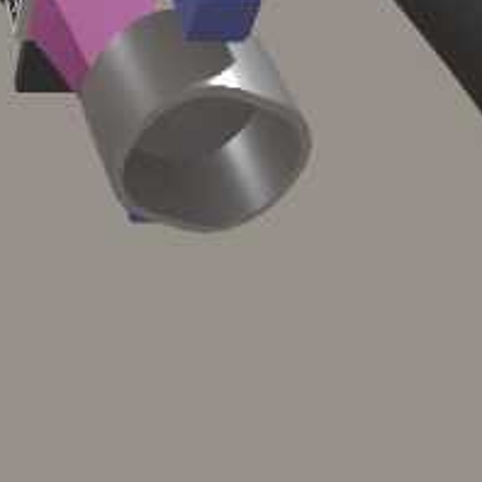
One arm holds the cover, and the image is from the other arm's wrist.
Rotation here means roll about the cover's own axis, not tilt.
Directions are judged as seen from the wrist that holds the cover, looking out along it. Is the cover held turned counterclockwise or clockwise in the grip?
Counterclockwise

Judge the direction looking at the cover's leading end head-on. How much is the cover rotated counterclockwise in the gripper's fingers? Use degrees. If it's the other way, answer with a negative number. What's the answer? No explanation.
-21

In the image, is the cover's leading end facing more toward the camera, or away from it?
Toward

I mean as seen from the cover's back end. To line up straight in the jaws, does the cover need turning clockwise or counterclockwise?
Clockwise
